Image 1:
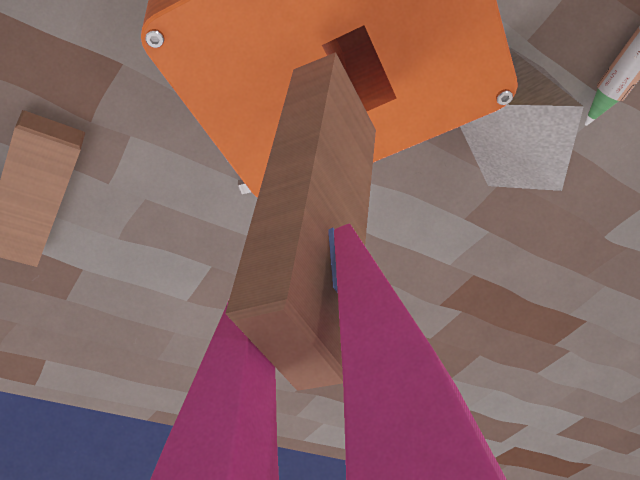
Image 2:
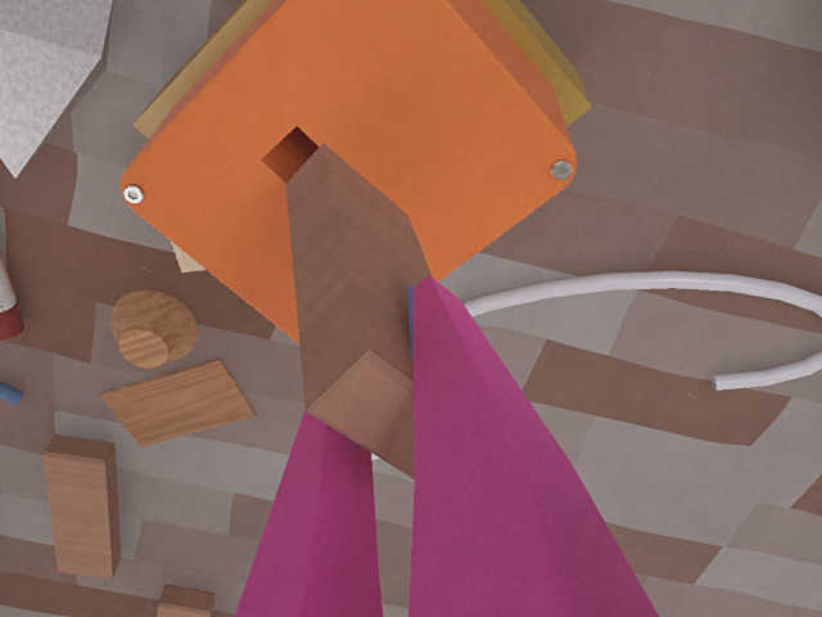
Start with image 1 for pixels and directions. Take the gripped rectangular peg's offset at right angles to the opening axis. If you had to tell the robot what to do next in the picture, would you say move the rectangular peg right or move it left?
I'd say move it right.
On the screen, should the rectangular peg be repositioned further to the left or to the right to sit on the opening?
It should be repositioned further to the right.
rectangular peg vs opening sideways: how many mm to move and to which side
9 mm, right
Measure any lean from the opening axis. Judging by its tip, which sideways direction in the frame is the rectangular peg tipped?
Right
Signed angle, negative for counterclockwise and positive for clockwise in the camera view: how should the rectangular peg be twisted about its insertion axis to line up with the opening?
2°
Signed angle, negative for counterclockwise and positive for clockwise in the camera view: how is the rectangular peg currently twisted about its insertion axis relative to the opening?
-2°
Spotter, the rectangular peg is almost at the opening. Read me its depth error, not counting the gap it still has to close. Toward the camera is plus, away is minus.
+2 mm
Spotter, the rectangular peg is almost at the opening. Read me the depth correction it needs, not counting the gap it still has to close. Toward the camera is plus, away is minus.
-2 mm
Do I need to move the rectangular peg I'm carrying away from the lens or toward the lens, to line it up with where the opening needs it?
I need to move it away from the lens.
